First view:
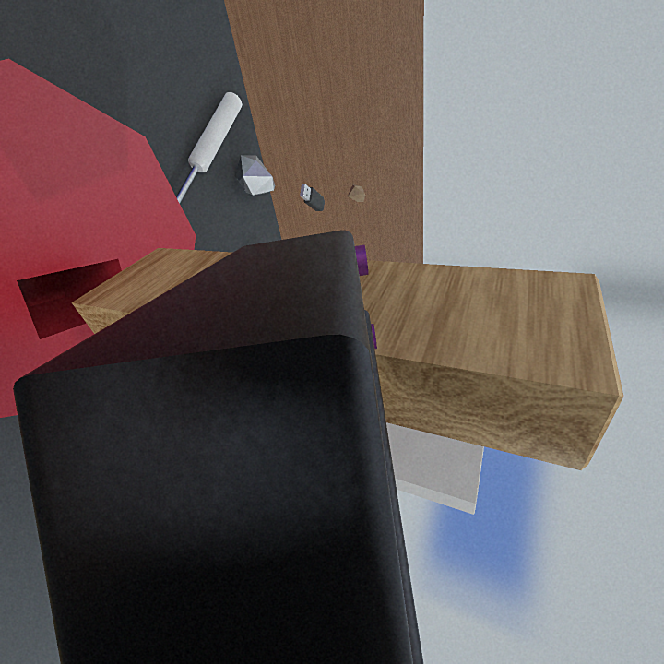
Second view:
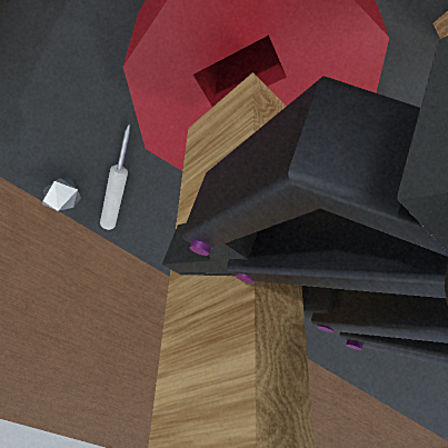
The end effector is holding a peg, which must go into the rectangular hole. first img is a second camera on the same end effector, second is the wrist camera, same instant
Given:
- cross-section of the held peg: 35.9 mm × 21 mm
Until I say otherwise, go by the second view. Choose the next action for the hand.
Roll the peg 17° clockwise, as seen from its rear end. Shift the peg 1.3 mm right and 1.9 mm towards the camera. Then slide it straight in.
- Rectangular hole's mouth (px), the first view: (82, 295)
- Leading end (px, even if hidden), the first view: (132, 298)
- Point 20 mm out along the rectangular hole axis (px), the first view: (116, 301)
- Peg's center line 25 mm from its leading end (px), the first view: (185, 305)
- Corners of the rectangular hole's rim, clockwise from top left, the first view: (16, 280), (118, 258), (131, 307), (39, 339)
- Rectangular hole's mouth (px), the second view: (239, 75)
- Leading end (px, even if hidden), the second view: (236, 116)
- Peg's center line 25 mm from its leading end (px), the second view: (234, 157)
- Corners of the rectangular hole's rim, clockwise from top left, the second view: (192, 74), (268, 34), (286, 77), (214, 110)
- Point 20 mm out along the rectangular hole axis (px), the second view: (239, 102)
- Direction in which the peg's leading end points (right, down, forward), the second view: [0.09, -0.82, 0.56]
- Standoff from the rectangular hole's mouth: 26.6 mm
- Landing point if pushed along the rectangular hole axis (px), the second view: (236, 80)
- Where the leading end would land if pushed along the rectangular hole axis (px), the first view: (86, 291)
